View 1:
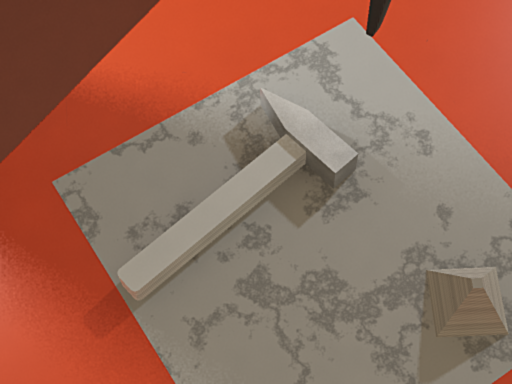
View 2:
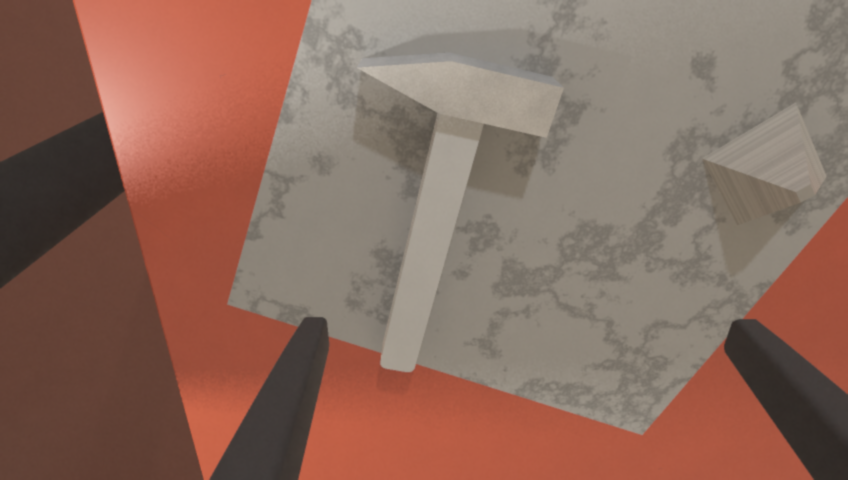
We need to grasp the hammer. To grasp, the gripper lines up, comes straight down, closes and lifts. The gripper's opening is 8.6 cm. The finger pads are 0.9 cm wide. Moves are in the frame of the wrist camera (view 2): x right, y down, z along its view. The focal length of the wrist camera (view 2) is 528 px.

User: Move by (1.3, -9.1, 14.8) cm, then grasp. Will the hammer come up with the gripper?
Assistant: No
